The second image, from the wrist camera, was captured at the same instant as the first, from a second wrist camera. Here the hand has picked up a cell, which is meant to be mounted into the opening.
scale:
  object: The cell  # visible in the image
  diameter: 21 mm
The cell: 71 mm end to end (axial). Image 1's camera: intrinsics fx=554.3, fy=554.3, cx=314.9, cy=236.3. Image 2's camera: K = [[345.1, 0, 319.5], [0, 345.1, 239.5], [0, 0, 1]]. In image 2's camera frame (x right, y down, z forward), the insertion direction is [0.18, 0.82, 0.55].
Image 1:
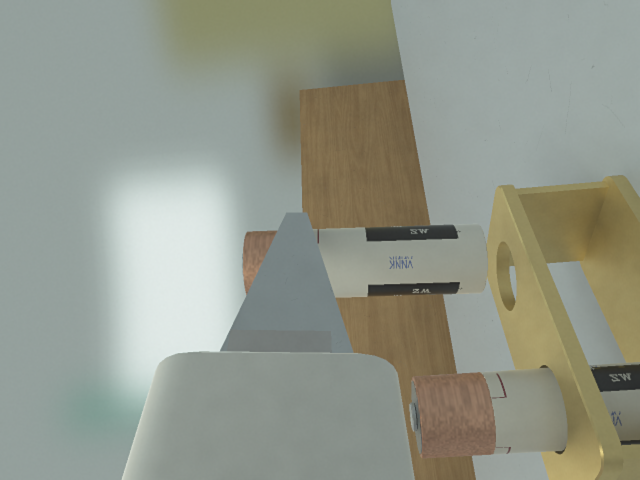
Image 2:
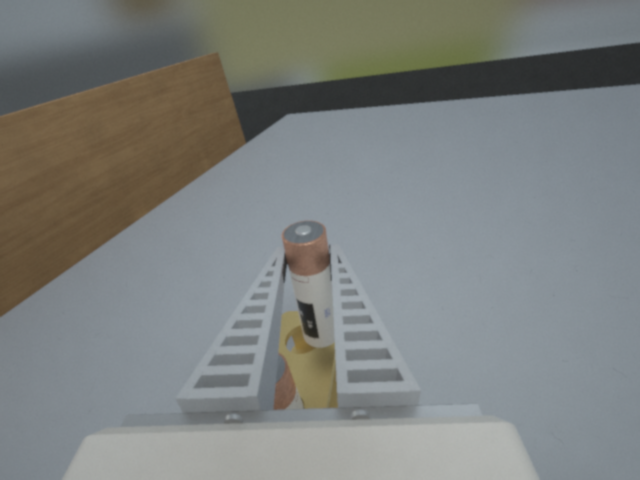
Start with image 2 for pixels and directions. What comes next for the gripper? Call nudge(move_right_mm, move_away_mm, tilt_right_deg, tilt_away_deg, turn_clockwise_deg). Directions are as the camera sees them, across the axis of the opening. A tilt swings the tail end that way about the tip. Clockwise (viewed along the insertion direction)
nudge(-11.6, 10.2, -3, 1, 0)
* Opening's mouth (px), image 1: (505, 275)
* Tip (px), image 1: (479, 258)
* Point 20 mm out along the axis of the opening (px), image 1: (443, 280)
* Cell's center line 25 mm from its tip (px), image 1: (395, 261)
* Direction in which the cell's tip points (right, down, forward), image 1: [1.00, -0.03, -0.03]
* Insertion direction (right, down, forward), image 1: [0.99, -0.08, -0.06]
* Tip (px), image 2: (321, 333)
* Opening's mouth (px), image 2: (302, 338)
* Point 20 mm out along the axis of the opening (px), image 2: (295, 316)
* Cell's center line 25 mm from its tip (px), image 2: (316, 301)
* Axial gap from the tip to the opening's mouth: 11 mm
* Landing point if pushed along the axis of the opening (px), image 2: (324, 345)
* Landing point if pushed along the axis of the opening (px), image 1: (516, 255)
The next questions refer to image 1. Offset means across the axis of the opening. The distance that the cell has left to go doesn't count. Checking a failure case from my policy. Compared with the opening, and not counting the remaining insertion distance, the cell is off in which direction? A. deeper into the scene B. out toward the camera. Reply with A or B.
B
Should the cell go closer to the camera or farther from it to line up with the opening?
Farther
